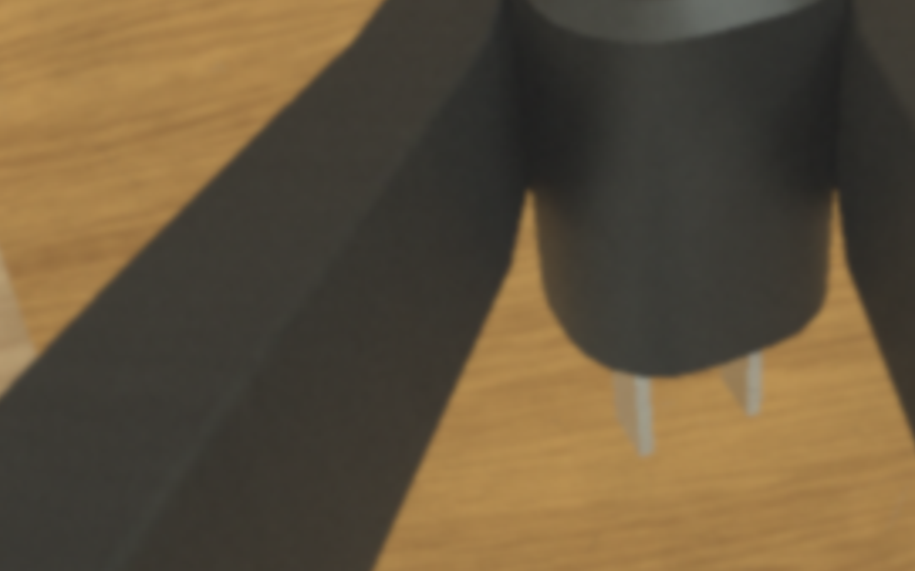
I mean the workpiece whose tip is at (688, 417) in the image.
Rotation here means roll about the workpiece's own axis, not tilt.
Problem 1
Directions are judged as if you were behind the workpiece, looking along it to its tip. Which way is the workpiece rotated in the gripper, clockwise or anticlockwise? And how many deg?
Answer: 27 degrees anticlockwise
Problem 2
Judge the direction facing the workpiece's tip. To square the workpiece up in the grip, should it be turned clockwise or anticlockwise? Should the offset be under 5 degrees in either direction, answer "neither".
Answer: anticlockwise
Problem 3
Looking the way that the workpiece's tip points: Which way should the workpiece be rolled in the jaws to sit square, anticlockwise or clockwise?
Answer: clockwise
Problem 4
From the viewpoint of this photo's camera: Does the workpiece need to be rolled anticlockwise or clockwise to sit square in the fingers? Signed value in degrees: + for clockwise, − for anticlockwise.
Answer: +27
